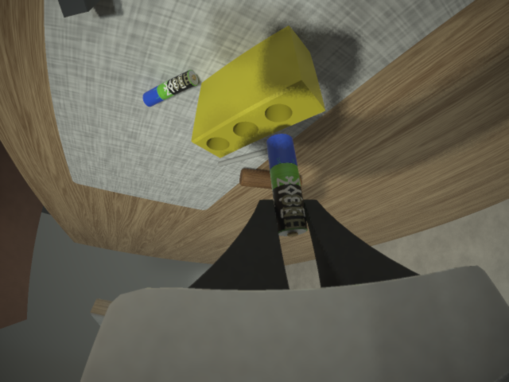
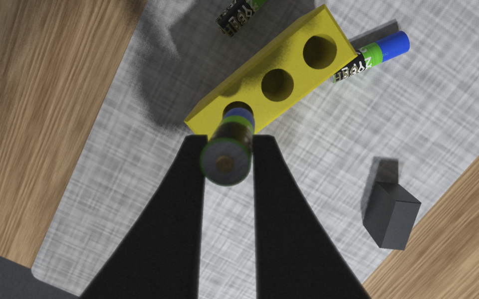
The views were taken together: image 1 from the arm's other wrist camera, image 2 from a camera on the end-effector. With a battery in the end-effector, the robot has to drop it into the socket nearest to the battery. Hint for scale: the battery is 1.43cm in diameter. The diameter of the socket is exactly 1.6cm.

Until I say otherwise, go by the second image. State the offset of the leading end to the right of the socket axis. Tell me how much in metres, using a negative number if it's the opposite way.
0.0005

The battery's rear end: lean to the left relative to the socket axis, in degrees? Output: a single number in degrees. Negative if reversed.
4

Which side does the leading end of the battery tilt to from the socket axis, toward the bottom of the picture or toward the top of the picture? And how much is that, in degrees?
down, 1 deg

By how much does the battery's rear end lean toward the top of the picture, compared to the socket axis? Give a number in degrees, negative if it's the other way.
1

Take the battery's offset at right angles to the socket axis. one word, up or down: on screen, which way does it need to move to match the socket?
down

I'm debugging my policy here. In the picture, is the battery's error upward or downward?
Upward

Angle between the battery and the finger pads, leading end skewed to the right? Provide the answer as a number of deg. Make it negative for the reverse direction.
4
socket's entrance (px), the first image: x=278, y=113
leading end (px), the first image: x=279, y=141
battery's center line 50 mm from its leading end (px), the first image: x=292, y=232
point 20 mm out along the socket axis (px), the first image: x=280, y=141
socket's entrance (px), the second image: x=238, y=116
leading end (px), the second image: x=238, y=123
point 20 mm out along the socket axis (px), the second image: x=237, y=126
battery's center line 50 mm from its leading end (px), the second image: x=225, y=163
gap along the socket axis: 0.0191 m
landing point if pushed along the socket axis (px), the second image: x=238, y=114
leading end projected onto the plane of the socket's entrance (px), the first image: x=277, y=114

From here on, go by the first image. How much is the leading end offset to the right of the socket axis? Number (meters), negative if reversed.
-0.0006

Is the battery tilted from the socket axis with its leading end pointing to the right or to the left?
left
